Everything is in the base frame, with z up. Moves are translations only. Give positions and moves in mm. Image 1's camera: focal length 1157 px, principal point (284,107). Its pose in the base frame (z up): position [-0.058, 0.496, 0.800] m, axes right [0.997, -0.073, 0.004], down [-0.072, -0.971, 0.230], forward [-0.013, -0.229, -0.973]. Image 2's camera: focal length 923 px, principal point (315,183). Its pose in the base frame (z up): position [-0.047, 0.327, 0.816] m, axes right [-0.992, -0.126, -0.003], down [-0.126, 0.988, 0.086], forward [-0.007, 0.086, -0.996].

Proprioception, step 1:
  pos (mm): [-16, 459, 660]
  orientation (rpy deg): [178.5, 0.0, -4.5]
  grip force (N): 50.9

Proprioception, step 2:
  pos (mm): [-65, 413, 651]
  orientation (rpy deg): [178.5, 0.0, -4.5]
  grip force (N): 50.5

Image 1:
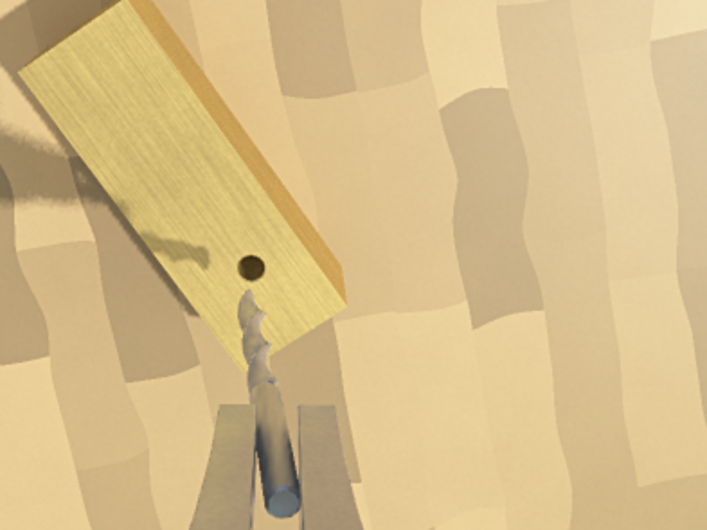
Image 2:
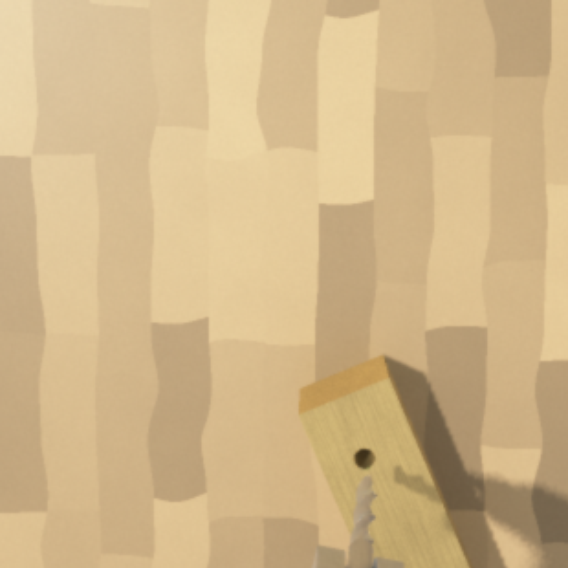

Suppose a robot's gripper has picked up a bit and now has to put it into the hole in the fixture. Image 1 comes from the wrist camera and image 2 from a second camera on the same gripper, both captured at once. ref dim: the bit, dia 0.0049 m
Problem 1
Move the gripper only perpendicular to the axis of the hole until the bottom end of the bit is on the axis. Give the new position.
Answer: [-65, 413, 651]
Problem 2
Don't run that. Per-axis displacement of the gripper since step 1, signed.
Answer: [-49, -46, -9]
